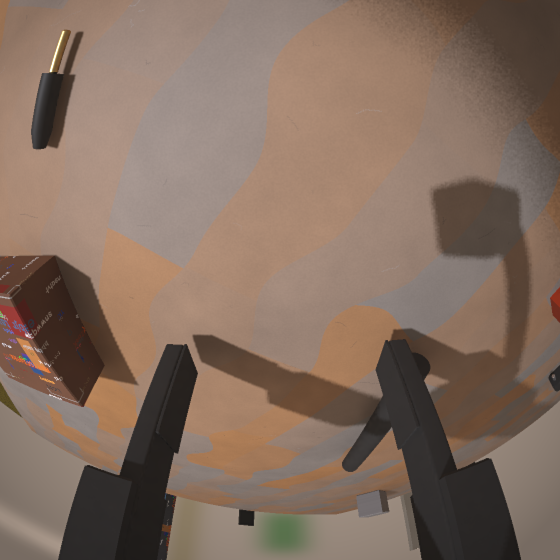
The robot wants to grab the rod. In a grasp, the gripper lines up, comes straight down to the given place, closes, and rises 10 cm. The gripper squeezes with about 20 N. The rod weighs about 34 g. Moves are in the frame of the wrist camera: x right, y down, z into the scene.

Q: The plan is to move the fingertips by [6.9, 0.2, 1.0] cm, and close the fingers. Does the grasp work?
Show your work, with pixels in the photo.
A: Open fingertips: [338, 358] and [475, 342]
Their height above the table: 0.4 cm
Way in: clear.
The fingers overlap it by 1.3 cm from their tips.
Width at the pads: 1.6 cm
Once gripped, the pads press on it head-on.
Weight: about 34 g
Center of mass: [374, 431], 8.0 cm horizontally from the middle of where it's gripped
The pads can hold that.
Answer: Yes.
